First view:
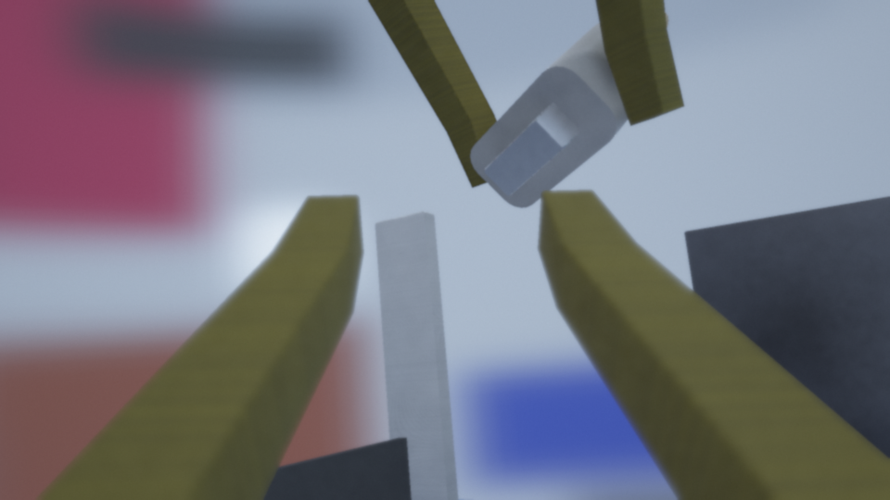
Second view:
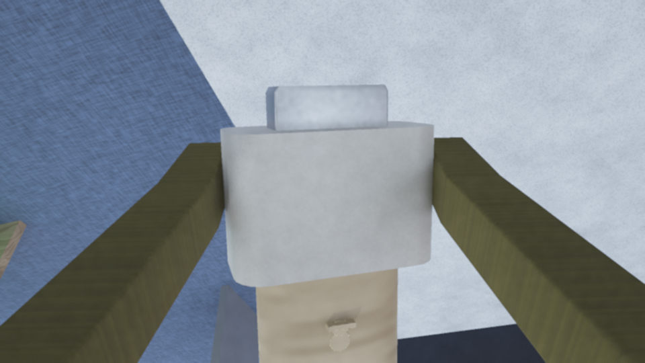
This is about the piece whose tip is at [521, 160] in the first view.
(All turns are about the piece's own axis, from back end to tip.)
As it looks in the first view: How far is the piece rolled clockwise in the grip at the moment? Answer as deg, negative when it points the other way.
-16
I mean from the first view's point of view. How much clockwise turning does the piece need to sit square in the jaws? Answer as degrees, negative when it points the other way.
16
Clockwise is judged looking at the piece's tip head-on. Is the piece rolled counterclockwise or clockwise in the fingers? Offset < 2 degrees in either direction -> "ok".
Counterclockwise
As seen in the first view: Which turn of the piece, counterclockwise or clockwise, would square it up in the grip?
Clockwise
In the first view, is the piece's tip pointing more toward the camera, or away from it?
Toward
